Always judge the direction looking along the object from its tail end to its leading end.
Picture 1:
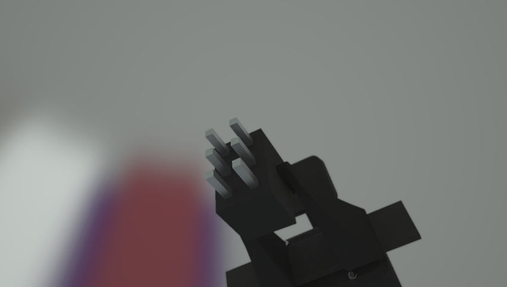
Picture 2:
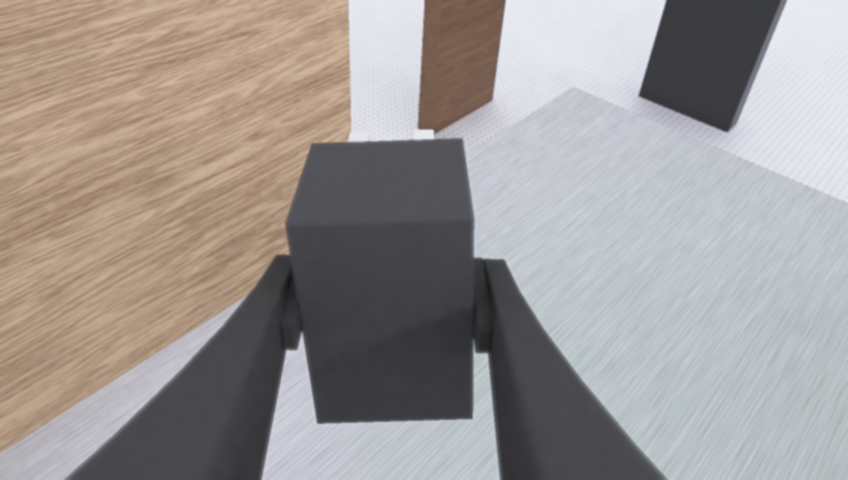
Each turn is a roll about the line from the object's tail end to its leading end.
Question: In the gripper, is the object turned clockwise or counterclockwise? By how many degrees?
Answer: 3.6° counterclockwise

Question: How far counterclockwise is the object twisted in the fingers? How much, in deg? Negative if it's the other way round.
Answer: 3.6
